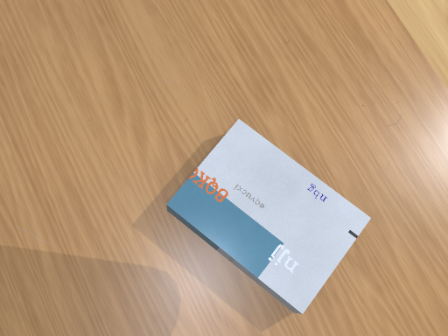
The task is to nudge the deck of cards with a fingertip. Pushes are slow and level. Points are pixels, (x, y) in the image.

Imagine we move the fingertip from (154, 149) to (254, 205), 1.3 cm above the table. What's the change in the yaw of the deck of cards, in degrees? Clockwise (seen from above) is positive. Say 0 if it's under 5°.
0
